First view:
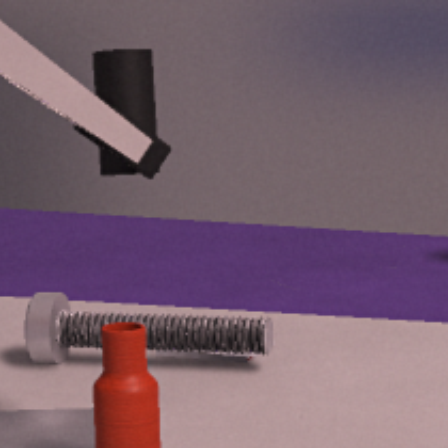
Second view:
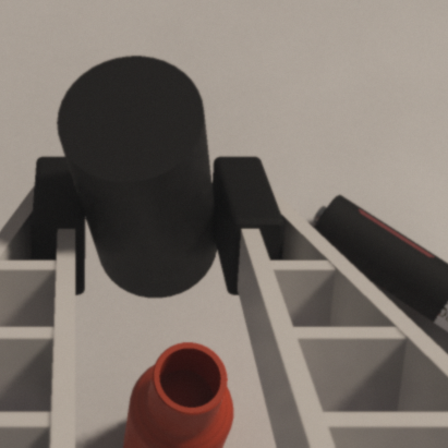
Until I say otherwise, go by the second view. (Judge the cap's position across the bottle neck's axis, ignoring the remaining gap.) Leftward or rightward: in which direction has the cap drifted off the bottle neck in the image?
Leftward
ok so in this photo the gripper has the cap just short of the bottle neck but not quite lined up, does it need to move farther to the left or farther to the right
farther to the right
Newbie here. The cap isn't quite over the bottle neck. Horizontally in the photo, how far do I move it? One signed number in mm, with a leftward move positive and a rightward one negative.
-7.8 mm
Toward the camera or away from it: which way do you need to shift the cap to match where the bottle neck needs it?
Toward
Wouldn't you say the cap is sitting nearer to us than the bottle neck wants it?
No
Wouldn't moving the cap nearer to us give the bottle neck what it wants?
Yes
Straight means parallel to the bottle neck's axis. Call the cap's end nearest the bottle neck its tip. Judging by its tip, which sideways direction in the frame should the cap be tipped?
Left
